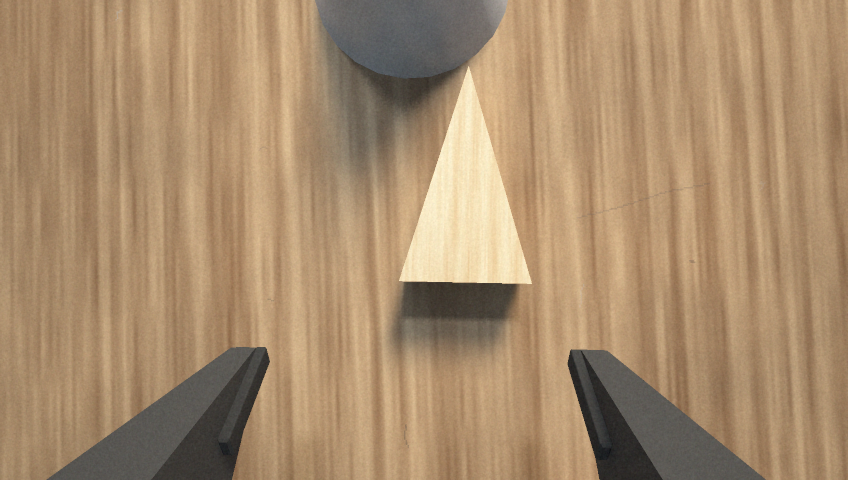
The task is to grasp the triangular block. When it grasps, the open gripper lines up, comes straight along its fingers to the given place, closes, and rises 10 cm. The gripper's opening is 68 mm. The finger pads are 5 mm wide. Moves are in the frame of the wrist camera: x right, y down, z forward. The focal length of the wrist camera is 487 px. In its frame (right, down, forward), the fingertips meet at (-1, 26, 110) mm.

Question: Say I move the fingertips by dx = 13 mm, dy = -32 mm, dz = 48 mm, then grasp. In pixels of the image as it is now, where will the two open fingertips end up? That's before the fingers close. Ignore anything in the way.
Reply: (355, 222) and (564, 223)

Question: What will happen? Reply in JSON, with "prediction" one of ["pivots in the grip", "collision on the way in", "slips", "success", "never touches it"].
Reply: {"prediction": "success"}

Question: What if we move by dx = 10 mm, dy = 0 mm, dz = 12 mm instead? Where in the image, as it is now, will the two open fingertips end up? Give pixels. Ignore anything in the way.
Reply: (324, 342) and (594, 344)

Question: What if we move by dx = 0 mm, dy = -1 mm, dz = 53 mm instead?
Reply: (318, 314) and (521, 315)
